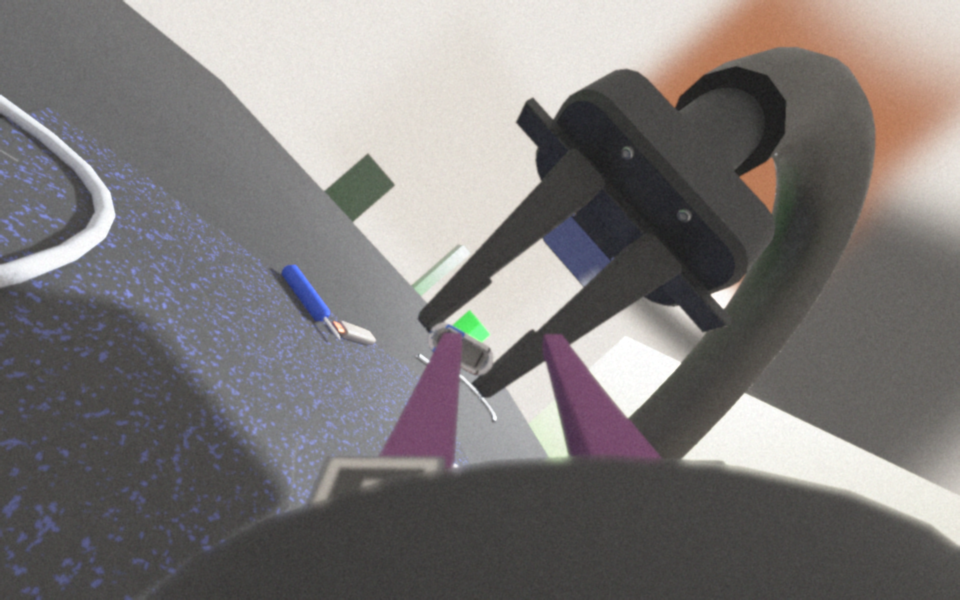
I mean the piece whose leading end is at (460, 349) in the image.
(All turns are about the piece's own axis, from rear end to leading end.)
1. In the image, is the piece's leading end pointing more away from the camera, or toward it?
toward
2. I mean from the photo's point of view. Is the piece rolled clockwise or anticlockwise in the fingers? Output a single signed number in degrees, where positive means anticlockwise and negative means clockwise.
21
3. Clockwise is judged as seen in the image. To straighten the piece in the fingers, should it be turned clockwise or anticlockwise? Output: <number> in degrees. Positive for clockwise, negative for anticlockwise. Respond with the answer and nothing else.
21
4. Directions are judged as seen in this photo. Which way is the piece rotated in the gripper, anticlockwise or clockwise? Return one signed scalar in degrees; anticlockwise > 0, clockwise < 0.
21
